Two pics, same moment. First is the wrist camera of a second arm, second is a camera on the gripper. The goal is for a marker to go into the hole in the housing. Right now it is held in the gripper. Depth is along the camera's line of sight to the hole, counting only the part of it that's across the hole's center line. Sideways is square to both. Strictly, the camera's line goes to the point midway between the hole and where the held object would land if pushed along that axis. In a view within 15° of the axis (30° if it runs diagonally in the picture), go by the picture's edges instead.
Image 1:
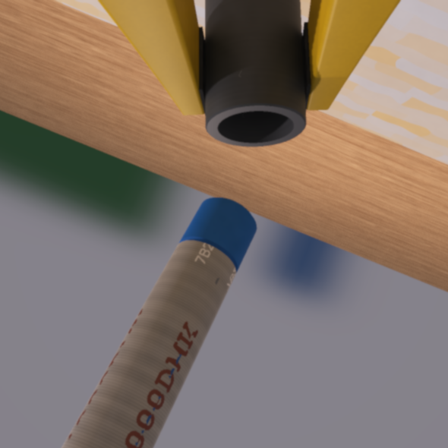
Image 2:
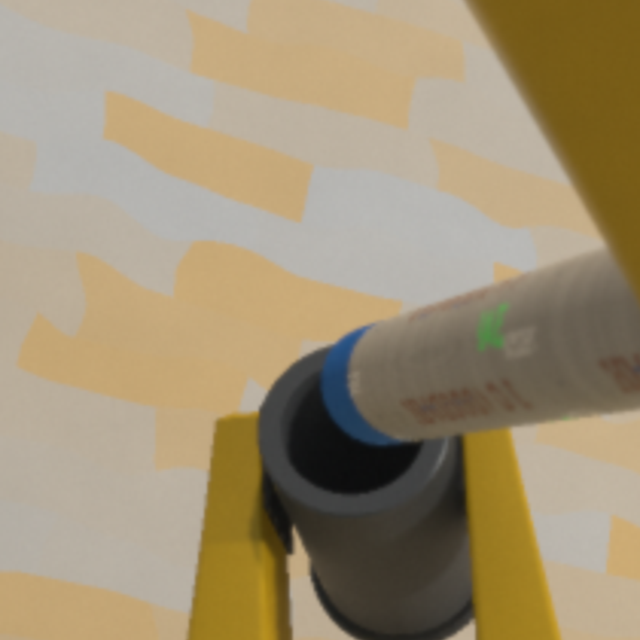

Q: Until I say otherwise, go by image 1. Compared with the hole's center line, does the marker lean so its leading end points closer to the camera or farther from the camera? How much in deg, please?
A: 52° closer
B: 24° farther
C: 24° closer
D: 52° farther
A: B

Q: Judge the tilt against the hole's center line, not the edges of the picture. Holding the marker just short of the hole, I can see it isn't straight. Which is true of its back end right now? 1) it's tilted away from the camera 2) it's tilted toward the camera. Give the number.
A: 2

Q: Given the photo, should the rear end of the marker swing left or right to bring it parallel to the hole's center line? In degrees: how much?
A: 22° right

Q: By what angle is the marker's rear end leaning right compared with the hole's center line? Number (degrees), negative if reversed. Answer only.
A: -22

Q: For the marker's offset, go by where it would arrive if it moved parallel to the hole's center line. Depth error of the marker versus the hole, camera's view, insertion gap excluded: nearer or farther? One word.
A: nearer
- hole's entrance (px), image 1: (255, 128)
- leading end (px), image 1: (229, 215)
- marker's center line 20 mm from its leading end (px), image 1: (192, 286)
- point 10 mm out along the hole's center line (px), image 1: (256, 166)
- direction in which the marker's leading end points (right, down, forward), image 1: [0.38, -0.75, 0.54]
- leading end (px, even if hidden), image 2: (377, 385)
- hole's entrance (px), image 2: (353, 427)
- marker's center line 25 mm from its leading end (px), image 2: (439, 371)
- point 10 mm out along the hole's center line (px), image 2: (340, 393)
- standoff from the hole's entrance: 24 mm
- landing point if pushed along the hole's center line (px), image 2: (404, 468)
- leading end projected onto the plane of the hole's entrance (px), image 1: (228, 117)

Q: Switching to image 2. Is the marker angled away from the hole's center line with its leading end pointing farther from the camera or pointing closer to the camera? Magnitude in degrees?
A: 29° farther

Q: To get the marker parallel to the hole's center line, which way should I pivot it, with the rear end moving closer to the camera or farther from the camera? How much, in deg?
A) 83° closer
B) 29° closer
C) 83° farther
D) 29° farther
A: D
